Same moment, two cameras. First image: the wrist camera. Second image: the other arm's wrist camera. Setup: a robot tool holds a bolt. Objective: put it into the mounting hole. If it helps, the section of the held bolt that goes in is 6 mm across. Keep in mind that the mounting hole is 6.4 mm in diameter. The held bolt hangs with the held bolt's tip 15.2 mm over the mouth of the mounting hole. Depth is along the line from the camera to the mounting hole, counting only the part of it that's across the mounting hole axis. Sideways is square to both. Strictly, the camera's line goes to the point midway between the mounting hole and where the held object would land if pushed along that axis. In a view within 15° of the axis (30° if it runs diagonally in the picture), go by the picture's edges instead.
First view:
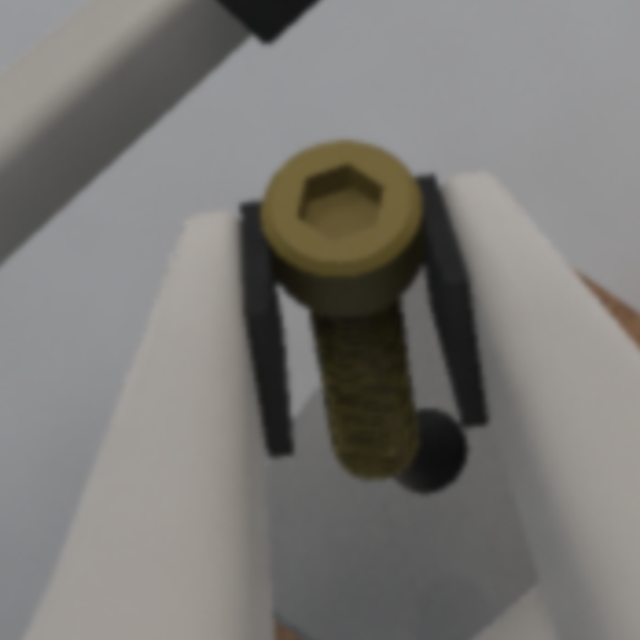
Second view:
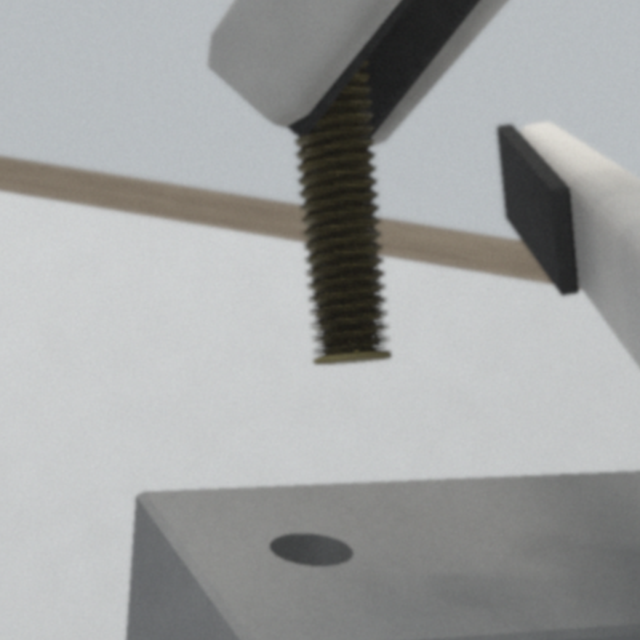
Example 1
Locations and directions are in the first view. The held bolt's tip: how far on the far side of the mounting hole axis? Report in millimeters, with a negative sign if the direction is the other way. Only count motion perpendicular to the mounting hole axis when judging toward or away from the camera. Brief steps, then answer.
The first view: tip at (375, 443), mounting hole at (426, 451)
The second view: tip at (352, 361), mounting hole at (311, 549)
Let g be the gap along the axis, d the offset away from the first view's camera, and s the offset downward in the first view
s ≈ 1.3 mm
In the first view it looks 3.2 mm out along the axis: 0.28 g + 0.96 d - 0.01 s = 3.2
In the second view it looks 13.8 mm out along the axis: 0.93 g - 0.18 d - 0.34 s = 13.8
Solving: g = 15.1 mm, d = -1.1 mm
=> -1.1
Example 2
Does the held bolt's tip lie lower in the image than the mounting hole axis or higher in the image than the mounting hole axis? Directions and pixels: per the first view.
lower
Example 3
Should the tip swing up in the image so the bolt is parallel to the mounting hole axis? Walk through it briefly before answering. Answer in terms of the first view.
Tip at (375, 443)
30 mm back along its center line: (340, 203)
If it were straight, that would be at (237, 366)
The difference has a component of 193.6 px up in the image
At about 17.46 px/mm, that's 193.6 / 17.46 = 11.1 mm
Its rear end leans asin(11.1 / 30) = 22° that way, so its tip points down in the image
=> yes
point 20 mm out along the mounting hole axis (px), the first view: (352, 407)
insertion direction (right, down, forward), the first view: [0.25, 0.13, 0.96]
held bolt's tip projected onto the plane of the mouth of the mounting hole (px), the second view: (332, 555)
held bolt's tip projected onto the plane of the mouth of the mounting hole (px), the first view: (429, 474)
